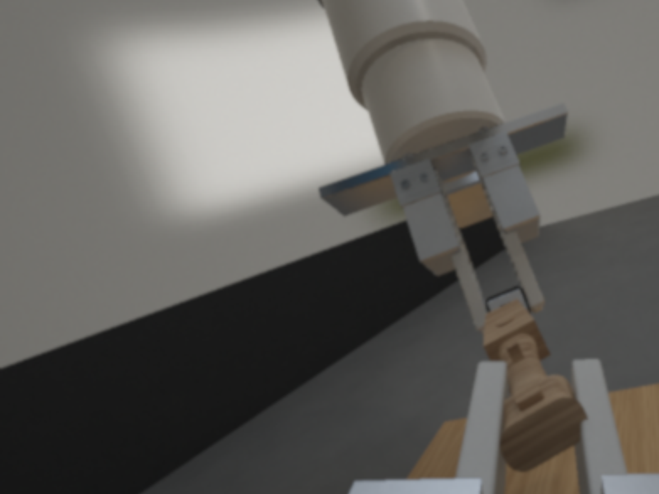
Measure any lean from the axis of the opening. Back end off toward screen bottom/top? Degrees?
Toward screen bottom, 11.6°

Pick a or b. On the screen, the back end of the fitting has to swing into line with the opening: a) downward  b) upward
b

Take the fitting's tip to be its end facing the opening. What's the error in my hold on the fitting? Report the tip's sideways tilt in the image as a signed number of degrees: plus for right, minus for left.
-5.3°

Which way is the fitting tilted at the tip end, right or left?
Left

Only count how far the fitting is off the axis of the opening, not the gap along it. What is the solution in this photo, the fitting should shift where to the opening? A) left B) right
B
